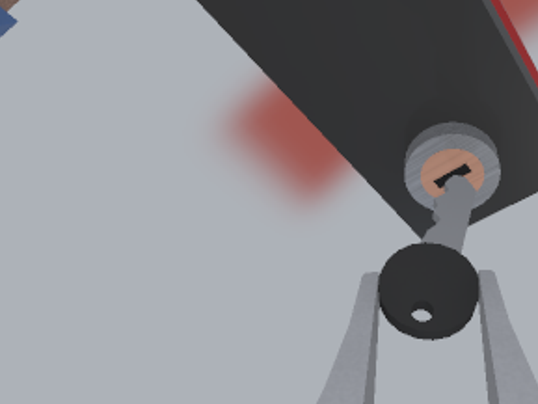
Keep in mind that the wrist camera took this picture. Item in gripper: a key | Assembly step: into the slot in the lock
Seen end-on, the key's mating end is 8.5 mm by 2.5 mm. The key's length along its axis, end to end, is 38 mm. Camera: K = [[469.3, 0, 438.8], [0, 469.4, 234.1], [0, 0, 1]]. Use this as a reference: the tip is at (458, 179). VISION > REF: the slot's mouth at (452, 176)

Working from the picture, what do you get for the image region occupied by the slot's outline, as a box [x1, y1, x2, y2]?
[433, 163, 472, 188]
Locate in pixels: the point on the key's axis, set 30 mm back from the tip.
(427, 295)
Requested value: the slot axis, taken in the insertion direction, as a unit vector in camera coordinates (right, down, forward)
[-0.02, -0.68, 0.74]
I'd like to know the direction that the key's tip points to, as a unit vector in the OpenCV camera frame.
[0.22, -0.77, 0.60]
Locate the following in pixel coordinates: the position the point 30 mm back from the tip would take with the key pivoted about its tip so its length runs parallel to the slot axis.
(468, 281)
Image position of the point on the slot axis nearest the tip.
(453, 183)
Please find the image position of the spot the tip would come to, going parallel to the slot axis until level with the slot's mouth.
(458, 173)
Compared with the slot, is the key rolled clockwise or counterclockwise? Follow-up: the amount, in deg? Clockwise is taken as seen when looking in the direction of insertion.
Clockwise, 40°
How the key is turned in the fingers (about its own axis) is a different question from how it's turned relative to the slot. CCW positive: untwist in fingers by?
+6°
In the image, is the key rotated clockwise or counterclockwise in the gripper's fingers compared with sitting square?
clockwise
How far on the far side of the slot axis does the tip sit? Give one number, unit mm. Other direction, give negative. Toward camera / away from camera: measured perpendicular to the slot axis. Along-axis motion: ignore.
-0.7
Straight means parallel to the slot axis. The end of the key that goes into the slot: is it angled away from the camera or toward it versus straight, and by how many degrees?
Toward the camera, 9°
